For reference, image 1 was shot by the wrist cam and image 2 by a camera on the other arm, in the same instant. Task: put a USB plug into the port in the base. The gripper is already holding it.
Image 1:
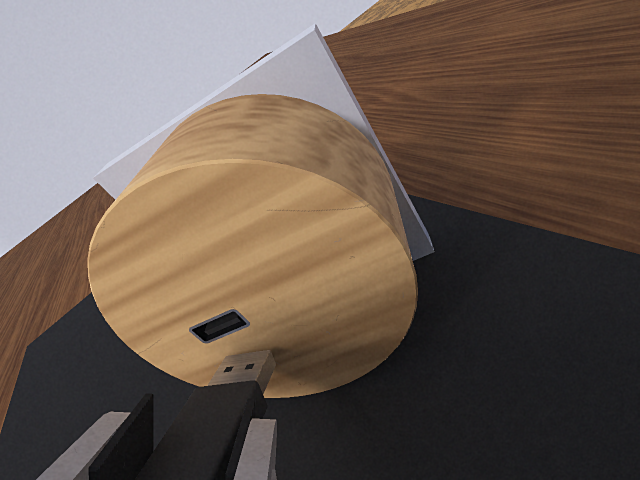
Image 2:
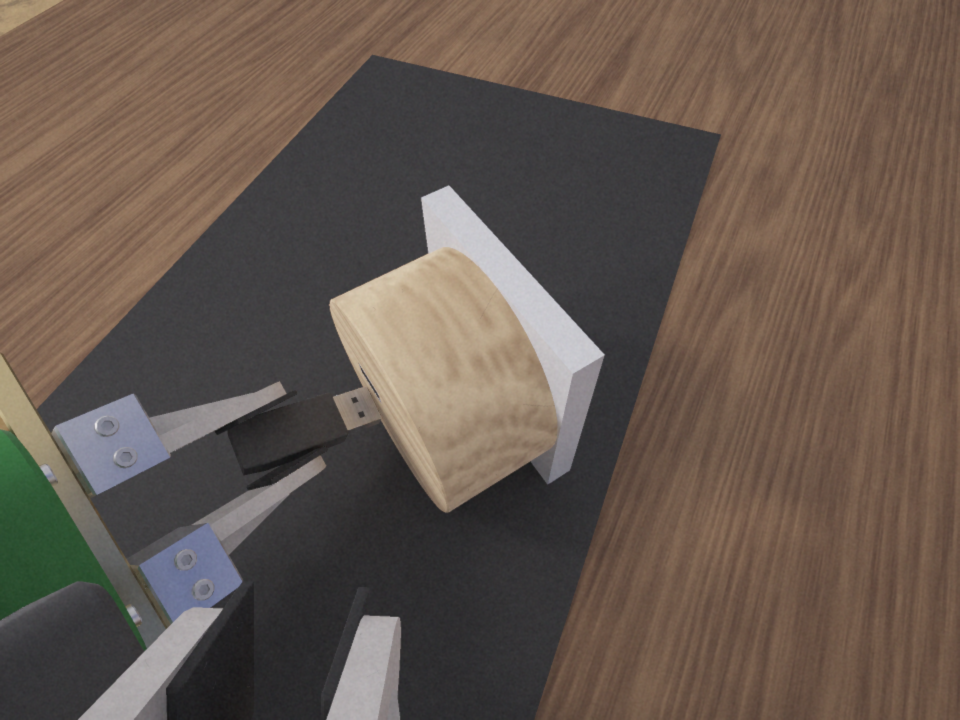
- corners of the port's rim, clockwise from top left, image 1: (191, 329), (234, 310), (247, 324), (205, 341)
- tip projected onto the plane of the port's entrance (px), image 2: (377, 402)
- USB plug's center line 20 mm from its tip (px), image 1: (215, 425)
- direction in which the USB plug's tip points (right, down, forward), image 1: [0.18, -0.36, 0.92]
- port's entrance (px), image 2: (370, 382)
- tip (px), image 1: (250, 360)
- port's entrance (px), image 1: (219, 326)
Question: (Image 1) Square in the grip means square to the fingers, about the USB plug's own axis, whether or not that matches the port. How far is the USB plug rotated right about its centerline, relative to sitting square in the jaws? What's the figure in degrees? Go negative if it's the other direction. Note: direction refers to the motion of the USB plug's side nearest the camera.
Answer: -20
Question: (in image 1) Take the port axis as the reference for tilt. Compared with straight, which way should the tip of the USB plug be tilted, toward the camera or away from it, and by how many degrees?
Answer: Toward the camera, 12°
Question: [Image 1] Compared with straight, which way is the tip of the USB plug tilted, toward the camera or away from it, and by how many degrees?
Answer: Away from the camera, 12°
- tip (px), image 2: (373, 404)
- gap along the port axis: 1 mm
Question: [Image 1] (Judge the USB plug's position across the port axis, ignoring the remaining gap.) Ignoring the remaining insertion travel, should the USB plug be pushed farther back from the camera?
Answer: No.
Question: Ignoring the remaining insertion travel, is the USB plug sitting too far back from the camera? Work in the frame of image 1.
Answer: Yes.
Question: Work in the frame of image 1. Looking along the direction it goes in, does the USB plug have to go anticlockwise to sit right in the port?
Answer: Yes
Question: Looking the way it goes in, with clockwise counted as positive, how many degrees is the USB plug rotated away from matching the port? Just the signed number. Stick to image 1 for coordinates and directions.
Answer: +13
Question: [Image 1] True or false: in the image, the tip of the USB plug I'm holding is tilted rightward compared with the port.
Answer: True
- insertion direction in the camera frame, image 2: [0.84, -0.46, 0.28]
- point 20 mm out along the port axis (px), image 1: (195, 409)
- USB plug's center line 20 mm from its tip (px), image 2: (313, 425)
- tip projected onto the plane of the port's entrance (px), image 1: (251, 355)
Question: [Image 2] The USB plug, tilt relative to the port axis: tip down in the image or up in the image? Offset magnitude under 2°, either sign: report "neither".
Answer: down
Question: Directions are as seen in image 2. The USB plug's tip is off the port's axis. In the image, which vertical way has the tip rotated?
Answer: Down
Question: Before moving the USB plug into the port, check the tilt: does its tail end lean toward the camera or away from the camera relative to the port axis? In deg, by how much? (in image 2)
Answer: 15° toward
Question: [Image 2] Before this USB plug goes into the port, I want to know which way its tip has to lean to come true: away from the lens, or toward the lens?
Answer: Toward the lens
